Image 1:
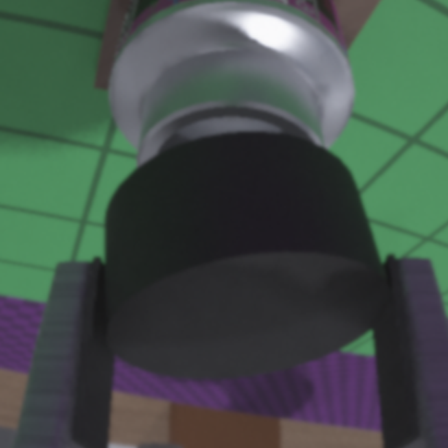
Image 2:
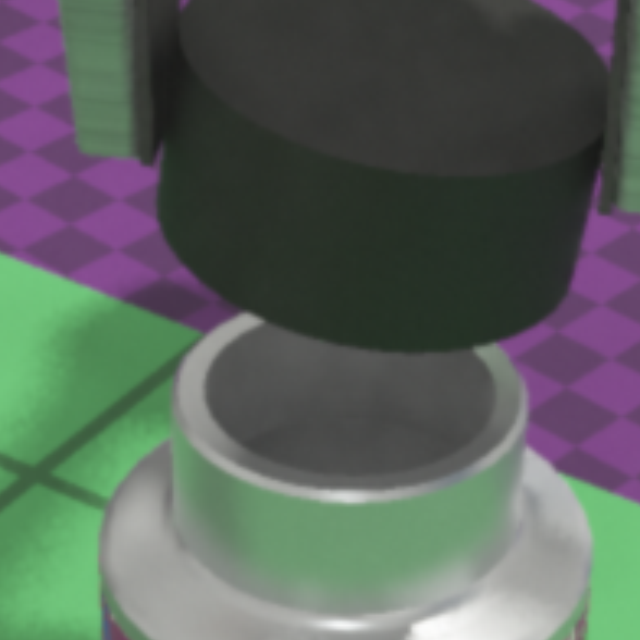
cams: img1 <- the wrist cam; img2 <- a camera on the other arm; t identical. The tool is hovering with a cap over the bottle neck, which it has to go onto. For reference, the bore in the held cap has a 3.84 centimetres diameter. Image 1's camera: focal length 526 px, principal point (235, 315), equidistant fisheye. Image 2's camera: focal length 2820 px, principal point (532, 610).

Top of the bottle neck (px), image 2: (350, 388)
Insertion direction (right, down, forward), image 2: [-0.06, 0.77, 0.63]
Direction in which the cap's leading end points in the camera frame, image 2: [-0.19, 0.76, 0.62]
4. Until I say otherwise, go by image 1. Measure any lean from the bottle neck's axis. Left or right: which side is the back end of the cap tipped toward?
Right
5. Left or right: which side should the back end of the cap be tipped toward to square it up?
Left
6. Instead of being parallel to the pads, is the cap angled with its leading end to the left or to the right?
Left
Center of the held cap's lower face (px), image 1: (233, 221)
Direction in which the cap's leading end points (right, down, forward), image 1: [-0.14, -0.90, 0.42]
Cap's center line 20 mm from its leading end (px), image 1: (250, 329)
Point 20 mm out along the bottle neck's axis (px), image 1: (230, 262)
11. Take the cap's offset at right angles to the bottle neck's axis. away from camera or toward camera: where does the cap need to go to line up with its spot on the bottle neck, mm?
away from camera, 5.8 mm
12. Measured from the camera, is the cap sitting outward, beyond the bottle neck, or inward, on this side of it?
Inward
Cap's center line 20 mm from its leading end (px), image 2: (399, 57)
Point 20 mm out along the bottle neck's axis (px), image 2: (354, 222)
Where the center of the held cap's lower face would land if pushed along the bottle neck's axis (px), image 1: (233, 153)
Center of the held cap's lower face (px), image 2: (367, 231)
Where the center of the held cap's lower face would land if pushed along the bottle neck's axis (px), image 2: (363, 358)
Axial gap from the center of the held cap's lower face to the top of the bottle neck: 15.4 mm
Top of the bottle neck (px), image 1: (231, 173)
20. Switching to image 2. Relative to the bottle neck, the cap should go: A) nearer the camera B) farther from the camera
A
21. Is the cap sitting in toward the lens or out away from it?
out
